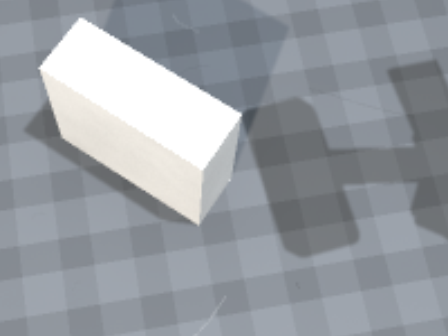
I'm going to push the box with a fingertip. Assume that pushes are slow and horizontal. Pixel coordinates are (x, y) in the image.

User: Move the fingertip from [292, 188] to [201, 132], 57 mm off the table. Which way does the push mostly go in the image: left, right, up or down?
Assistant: left

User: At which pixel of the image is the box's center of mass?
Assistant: [143, 127]

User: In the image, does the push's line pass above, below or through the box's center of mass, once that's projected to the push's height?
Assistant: Through it

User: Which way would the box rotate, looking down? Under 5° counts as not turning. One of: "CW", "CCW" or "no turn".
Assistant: no turn
